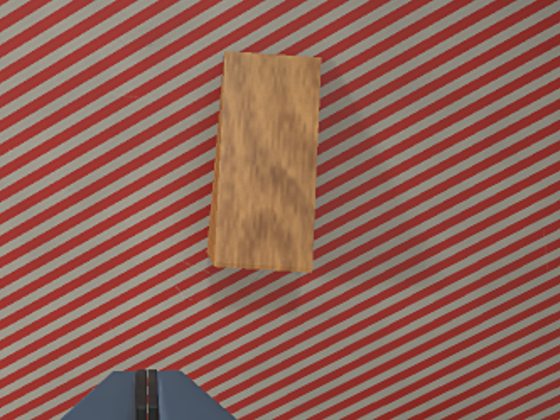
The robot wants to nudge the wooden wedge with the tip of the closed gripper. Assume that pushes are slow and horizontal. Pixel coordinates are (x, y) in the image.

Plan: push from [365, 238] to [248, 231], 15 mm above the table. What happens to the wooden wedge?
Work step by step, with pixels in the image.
In the image, it goes mostly left.
The center of mass is at [262, 188].
The push's line passes below the center of mass.
Pushing left, below the center of mass, turns it clockwise.
Answer: It slides, and turns clockwise by about 35° (seen from above).
